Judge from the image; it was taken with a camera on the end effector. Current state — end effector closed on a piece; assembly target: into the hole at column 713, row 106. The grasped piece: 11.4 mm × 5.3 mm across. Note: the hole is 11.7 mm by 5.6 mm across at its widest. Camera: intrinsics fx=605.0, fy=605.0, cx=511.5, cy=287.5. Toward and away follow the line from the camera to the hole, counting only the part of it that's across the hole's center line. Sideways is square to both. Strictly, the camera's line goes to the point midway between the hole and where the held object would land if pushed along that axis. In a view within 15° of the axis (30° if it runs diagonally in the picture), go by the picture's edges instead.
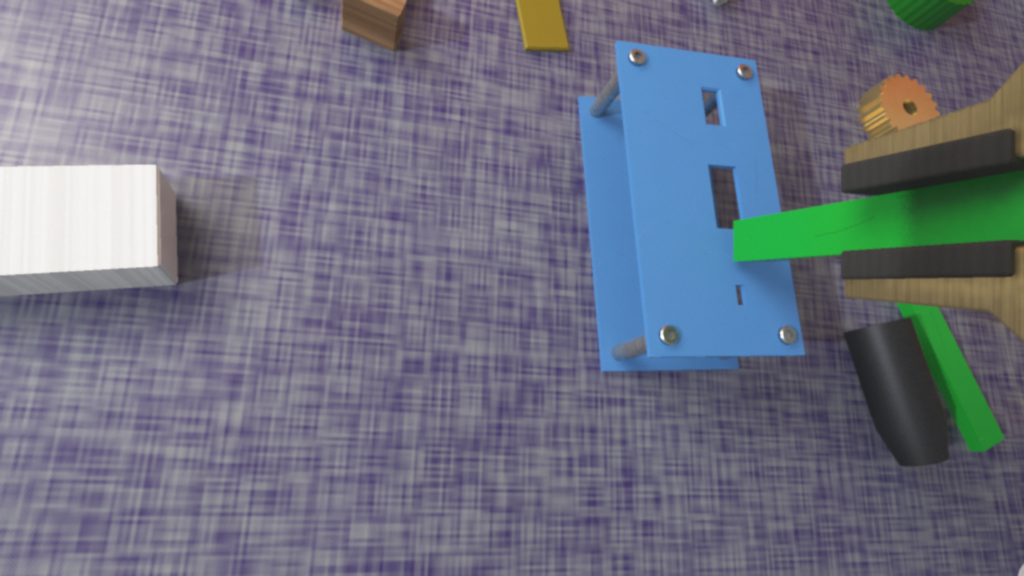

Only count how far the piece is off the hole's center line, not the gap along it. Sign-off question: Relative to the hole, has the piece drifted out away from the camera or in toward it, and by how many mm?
In toward the camera, 24.3 mm

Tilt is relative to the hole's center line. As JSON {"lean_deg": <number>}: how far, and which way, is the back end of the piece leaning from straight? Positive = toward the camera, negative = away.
{"lean_deg": 9}

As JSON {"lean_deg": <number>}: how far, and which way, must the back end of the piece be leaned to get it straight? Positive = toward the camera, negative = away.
{"lean_deg": -9}

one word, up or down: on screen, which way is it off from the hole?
down

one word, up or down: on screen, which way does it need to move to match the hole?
up

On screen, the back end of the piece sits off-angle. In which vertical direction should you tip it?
Up

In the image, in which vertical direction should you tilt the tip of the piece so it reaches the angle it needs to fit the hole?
Down
